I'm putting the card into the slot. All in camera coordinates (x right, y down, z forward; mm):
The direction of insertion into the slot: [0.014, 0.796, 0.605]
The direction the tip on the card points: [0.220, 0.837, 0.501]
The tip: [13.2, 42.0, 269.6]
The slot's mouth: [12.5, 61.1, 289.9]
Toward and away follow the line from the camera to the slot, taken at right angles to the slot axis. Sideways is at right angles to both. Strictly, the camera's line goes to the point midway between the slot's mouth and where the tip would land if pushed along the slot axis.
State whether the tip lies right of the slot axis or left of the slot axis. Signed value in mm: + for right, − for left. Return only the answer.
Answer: +1.3

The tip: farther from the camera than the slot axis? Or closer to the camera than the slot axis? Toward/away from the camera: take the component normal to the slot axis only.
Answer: Closer

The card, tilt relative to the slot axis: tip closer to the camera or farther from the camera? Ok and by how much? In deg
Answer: Closer, 6 degrees

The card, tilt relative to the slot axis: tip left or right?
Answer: Right
